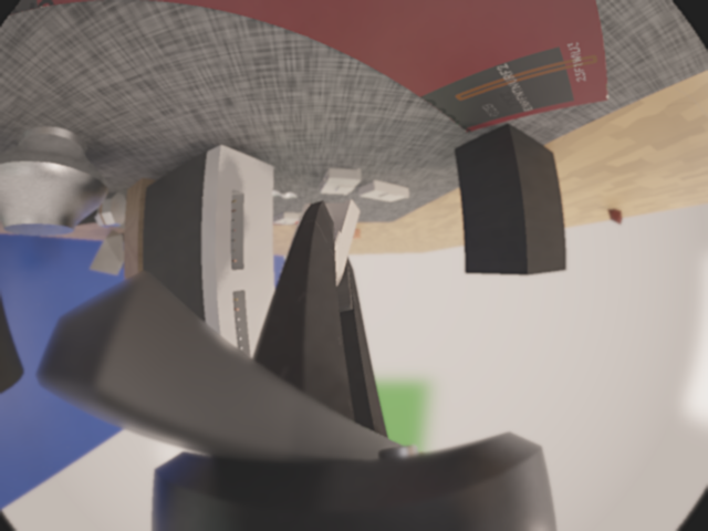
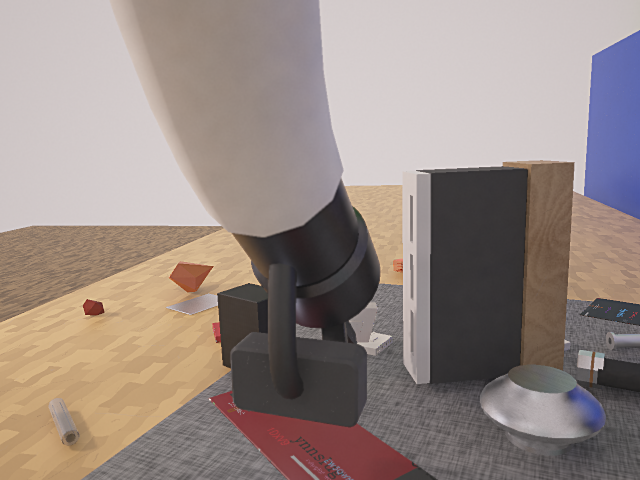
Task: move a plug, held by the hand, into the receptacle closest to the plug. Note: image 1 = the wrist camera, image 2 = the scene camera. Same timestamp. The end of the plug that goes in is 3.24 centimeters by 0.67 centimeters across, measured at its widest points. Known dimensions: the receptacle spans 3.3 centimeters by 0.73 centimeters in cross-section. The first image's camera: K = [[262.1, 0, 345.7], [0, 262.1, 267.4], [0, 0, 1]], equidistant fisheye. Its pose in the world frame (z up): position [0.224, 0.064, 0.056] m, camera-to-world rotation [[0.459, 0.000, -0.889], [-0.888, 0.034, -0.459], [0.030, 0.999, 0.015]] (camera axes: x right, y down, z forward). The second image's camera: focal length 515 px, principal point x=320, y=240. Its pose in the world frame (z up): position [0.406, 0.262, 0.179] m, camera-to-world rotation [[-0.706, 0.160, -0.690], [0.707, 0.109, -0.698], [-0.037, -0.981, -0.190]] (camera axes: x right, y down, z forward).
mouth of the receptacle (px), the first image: x=237, y=229
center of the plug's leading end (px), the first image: x=294, y=248
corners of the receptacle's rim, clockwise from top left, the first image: x=232, y=189, x=244, y=192, x=244, y=269, x=231, y=270
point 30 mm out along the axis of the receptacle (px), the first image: x=296, y=220
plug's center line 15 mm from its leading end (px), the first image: x=331, y=251
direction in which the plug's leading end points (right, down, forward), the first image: [-0.87, -0.10, 0.47]
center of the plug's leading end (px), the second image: x=372, y=322
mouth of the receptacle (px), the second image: x=411, y=332
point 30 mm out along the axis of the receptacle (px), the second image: x=370, y=335
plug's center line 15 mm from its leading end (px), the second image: x=351, y=322
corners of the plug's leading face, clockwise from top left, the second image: x=375, y=302, x=378, y=308, x=368, y=342, x=366, y=336
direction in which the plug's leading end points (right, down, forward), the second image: [0.98, 0.05, 0.20]
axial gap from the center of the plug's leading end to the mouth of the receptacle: 28.8 mm
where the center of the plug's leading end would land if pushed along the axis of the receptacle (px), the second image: x=411, y=319
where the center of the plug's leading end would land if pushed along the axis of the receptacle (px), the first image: x=238, y=252

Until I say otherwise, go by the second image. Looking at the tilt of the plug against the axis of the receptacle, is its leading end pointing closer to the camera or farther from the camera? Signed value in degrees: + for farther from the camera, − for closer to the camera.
7

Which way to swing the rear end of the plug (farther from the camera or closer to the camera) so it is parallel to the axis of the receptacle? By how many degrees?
farther, 7 degrees

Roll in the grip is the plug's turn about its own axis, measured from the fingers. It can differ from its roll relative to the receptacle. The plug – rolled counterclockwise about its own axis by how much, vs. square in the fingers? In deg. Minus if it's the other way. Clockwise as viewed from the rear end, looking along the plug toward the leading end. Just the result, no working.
20

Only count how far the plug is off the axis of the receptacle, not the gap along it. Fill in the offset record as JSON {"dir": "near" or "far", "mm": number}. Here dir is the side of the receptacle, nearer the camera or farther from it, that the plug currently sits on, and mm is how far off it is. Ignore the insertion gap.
{"dir": "near", "mm": 2.9}

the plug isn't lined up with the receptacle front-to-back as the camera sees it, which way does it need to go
back, away from the camera

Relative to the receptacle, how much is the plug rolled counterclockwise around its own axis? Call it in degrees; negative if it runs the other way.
-22

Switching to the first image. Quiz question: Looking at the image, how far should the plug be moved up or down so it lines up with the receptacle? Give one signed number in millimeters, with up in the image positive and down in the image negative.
+9.5 mm

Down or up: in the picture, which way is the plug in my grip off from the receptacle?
down

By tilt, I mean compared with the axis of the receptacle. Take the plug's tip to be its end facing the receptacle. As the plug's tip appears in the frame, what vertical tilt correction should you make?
Tip tilted down

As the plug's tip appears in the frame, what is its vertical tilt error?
Tip tilted up
